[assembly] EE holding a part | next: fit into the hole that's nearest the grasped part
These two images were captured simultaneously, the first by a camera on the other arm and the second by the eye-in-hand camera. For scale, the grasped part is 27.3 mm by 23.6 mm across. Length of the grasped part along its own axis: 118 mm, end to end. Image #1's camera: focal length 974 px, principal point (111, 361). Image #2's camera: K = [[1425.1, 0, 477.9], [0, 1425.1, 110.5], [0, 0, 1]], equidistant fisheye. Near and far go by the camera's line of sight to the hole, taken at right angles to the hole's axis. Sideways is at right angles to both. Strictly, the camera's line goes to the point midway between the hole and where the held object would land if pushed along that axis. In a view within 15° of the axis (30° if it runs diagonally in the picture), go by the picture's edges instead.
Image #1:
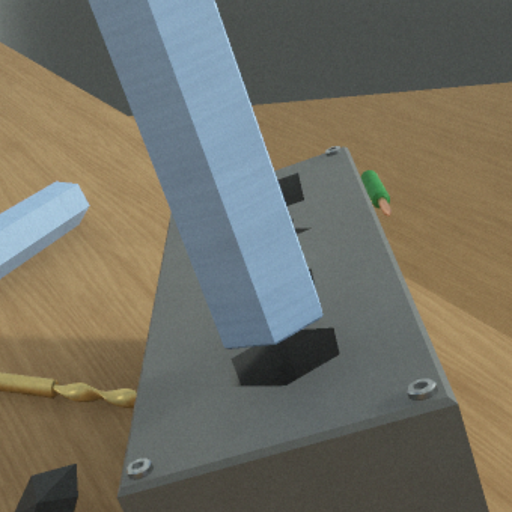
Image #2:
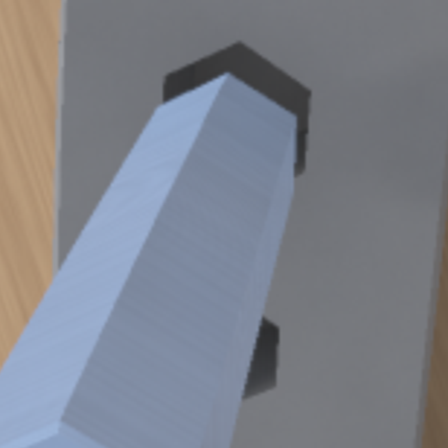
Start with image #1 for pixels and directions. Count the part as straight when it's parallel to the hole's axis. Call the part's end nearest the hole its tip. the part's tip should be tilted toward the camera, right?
no
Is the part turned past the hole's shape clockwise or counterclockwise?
counterclockwise
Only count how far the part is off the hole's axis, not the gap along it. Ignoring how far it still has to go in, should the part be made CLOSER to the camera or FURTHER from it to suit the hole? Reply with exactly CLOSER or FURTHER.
CLOSER
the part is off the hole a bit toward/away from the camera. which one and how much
away, 2 mm
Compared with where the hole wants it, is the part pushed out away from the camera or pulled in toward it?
Pushed out
